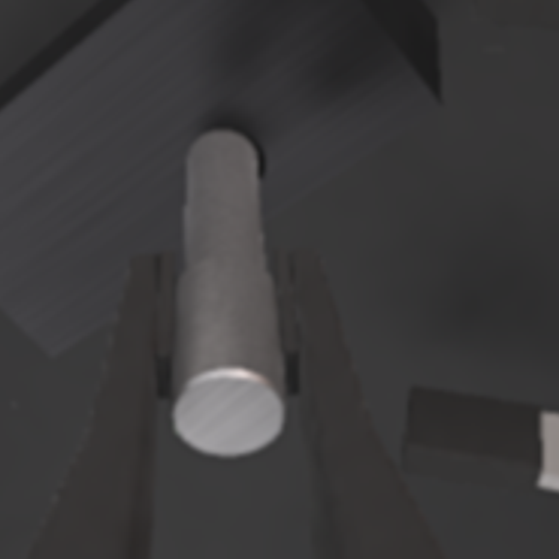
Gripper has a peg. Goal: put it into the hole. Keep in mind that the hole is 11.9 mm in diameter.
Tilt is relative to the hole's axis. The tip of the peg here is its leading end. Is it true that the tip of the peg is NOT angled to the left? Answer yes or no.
no
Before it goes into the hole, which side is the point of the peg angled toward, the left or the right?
It's angled toward the left.
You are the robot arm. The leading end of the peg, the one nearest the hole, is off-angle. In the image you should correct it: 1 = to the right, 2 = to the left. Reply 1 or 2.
1
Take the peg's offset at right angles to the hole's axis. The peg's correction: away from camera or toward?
Away from the camera.
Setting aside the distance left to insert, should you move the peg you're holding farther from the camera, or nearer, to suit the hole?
Farther
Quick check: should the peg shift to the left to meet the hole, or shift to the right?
It should shift to the right.
